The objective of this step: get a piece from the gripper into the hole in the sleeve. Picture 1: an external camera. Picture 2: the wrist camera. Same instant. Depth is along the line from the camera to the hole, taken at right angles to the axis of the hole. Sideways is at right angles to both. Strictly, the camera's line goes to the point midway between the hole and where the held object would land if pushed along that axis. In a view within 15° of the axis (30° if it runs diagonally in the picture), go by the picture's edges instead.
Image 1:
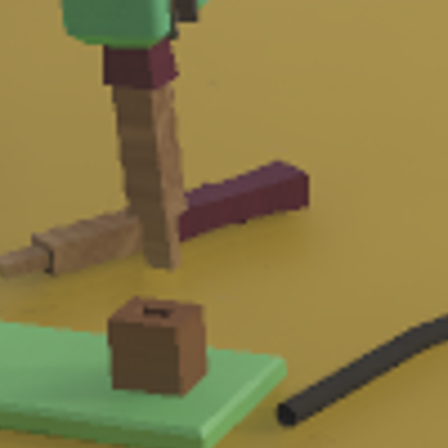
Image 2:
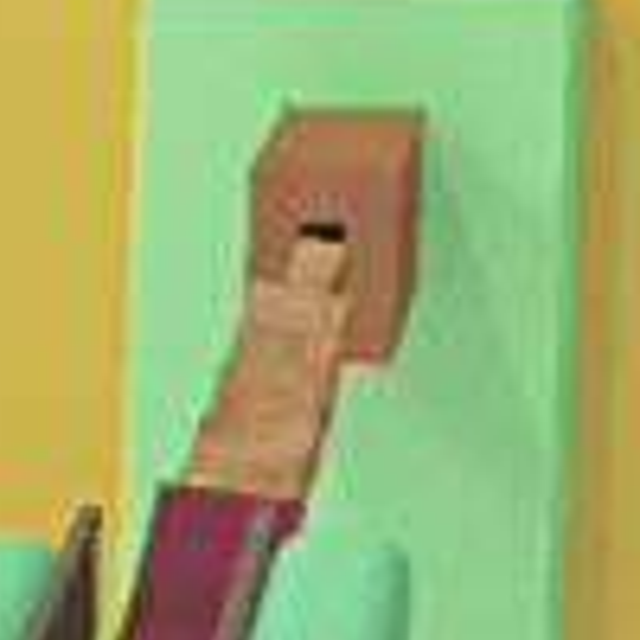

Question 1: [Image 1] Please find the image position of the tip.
(163,265)
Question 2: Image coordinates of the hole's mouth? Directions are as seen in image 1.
(155,311)
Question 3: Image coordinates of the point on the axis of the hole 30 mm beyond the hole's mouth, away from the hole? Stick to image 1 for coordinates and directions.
(140,119)
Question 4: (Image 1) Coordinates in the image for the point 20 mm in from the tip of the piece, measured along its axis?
(148,137)
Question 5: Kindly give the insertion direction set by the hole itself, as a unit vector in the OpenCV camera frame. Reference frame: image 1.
[0.06, 0.96, 0.27]
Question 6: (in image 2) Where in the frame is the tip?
(314,282)
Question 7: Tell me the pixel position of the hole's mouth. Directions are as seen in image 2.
(320,267)
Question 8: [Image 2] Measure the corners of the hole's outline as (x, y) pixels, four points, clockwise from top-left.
(299,223), (344,224), (341,311), (296,310)
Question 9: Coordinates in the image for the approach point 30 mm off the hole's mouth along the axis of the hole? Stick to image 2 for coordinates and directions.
(200,547)
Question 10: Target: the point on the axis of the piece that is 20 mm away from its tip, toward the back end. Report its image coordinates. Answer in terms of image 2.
(250,481)
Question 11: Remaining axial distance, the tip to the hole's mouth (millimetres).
7.9 mm
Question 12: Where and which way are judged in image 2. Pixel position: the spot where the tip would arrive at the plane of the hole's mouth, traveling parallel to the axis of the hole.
(339,225)
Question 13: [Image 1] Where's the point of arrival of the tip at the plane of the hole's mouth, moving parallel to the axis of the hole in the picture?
(167,316)
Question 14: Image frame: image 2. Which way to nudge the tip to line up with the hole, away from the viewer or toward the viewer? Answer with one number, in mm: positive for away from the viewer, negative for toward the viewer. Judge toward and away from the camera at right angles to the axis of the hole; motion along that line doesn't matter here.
2.7
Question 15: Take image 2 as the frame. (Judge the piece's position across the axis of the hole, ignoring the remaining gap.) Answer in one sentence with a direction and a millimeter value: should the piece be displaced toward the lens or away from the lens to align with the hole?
It should be displaced 2.7 mm away from the lens.
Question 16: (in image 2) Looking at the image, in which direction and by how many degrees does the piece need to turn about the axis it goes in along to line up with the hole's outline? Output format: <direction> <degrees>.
counterclockwise 9
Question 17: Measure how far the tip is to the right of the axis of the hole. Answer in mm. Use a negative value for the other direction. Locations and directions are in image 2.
0.0
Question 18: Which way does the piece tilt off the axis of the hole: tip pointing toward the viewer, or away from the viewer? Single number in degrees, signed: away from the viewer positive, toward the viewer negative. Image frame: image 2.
-1
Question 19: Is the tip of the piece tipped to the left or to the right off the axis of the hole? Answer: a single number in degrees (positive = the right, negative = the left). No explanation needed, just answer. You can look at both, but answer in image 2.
-3
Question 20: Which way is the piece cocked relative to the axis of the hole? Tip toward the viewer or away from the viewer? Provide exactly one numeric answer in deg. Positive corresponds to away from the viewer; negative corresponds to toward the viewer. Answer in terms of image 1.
1
